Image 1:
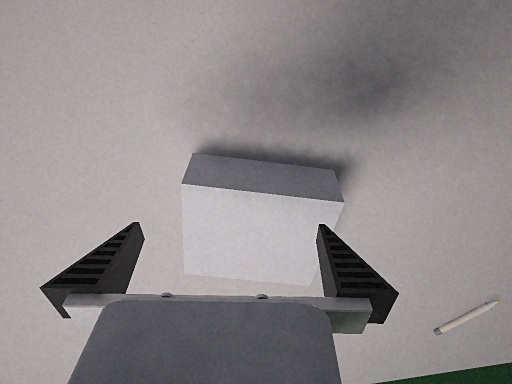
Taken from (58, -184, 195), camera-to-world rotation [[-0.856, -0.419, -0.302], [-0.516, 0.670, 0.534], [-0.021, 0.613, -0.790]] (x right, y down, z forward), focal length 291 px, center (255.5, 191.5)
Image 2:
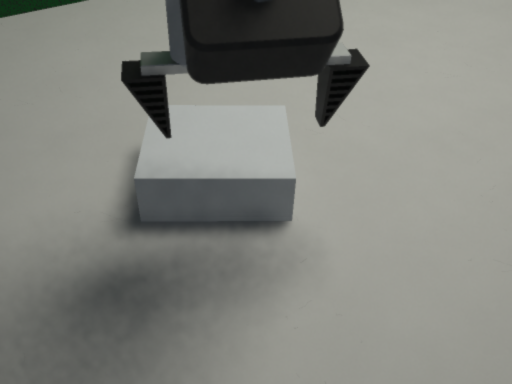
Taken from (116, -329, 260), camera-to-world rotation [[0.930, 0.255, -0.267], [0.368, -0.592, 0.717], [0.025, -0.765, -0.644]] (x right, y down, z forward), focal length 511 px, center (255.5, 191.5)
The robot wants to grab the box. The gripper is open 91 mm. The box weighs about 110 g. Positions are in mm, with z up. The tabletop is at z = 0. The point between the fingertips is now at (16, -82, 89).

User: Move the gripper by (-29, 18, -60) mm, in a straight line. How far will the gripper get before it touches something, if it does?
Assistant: About 55 mm
